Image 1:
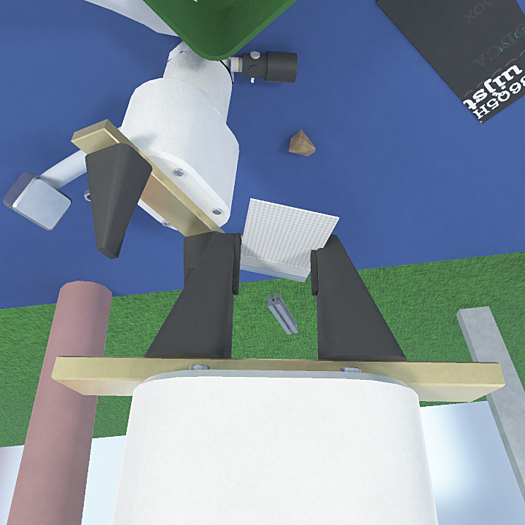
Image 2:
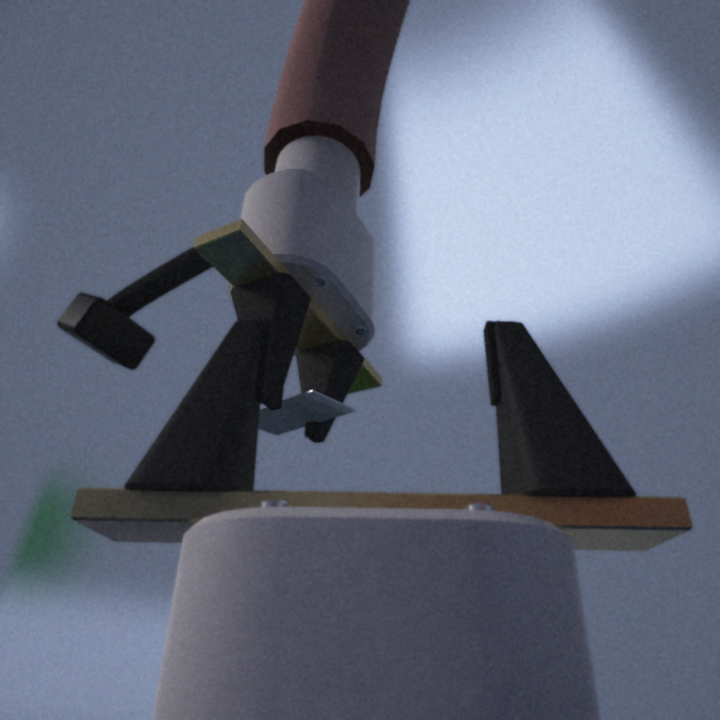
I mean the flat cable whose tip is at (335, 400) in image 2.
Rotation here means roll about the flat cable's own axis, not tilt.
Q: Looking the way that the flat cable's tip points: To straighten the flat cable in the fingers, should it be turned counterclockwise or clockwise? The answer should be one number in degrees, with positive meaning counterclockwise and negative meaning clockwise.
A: +8

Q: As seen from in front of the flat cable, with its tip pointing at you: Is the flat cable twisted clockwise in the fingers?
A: no

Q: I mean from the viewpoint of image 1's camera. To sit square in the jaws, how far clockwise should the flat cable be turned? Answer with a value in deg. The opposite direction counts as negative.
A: -8

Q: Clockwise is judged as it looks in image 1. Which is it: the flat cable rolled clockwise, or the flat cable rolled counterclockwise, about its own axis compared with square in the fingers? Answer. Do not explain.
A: clockwise
